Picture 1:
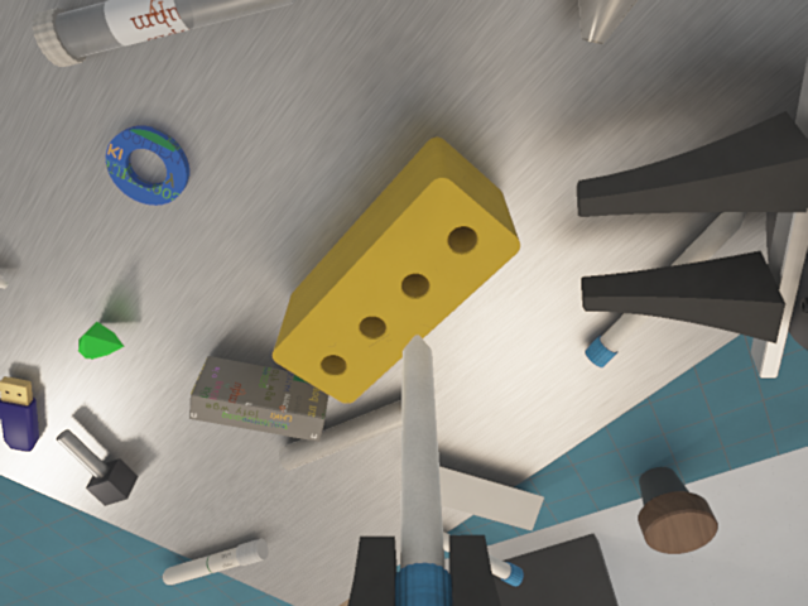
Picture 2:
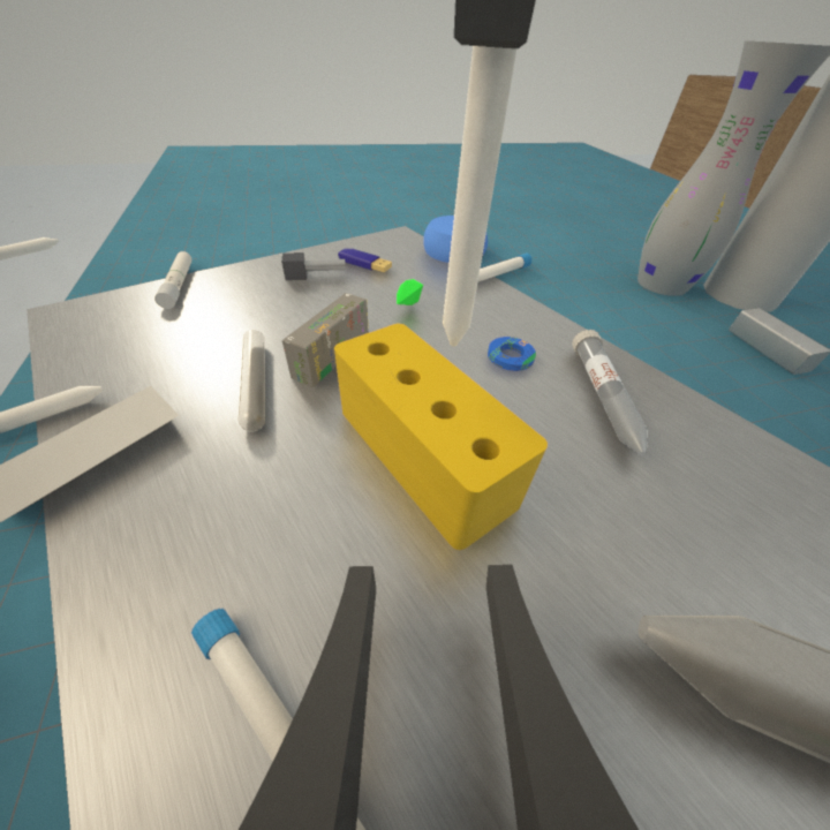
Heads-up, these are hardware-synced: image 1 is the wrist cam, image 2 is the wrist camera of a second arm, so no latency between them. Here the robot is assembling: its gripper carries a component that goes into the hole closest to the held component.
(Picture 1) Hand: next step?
It's lined up and straight, so guide it straight in.
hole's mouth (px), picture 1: [415, 286]
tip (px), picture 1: [417, 338]
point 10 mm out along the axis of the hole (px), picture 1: [415, 302]
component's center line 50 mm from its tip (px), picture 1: [420, 469]
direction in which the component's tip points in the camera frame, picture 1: [0.01, -0.55, 0.83]
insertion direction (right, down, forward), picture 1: [0.01, -0.55, 0.83]
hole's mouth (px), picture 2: [444, 409]
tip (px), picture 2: [453, 344]
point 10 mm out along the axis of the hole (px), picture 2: [446, 389]
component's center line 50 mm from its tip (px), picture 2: [478, 165]
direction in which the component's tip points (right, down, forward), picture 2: [-0.04, 0.70, 0.71]
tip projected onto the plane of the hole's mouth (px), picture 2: [444, 409]
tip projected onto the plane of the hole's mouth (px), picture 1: [416, 285]
